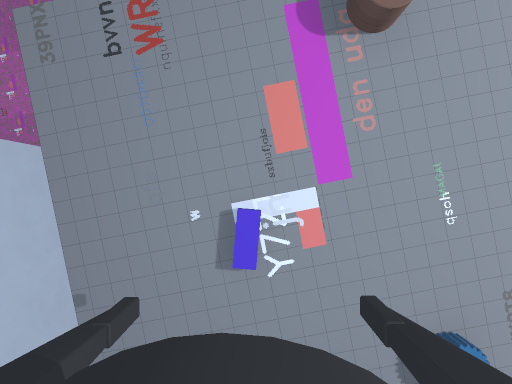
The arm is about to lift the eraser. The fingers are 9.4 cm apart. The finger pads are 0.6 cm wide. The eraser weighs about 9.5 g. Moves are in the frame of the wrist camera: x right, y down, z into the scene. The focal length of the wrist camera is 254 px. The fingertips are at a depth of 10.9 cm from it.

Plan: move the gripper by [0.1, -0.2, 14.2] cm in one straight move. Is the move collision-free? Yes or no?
No

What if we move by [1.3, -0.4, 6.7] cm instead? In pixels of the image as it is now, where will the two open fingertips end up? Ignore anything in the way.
[202, 256] and [338, 255]

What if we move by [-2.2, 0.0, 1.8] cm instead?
[112, 290] and [301, 289]
